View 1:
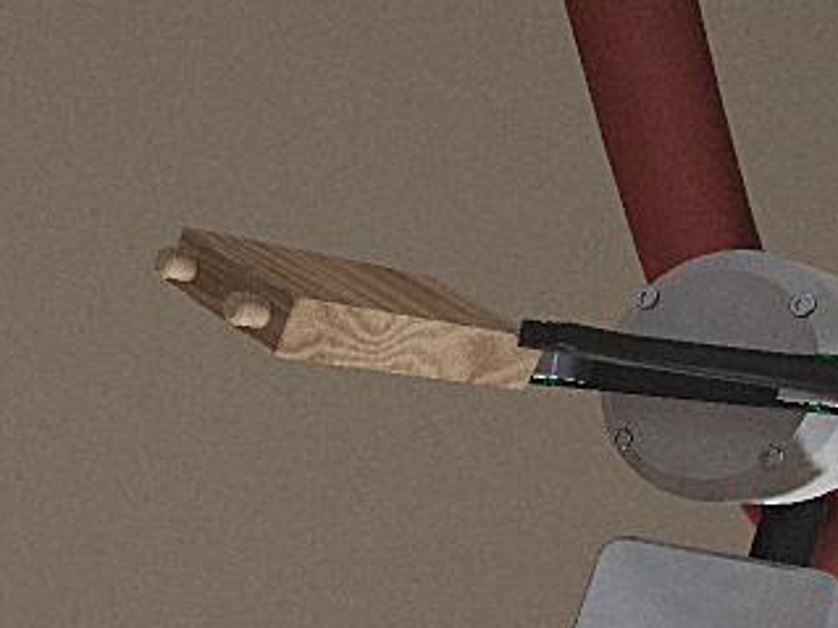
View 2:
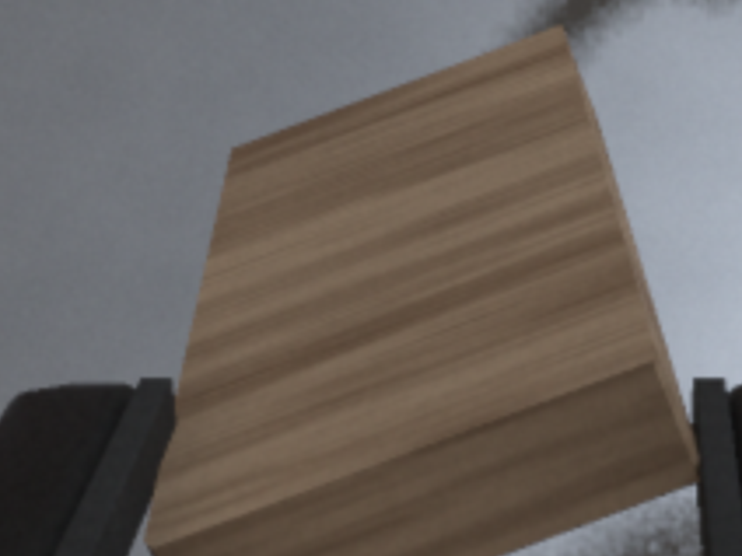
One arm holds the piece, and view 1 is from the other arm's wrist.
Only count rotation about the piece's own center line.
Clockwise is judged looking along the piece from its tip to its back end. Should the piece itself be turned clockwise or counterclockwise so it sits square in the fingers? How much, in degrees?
counterclockwise, 20°
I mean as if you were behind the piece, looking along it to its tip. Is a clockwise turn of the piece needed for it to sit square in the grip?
yes
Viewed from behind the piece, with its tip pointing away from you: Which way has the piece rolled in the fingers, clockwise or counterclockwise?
counterclockwise
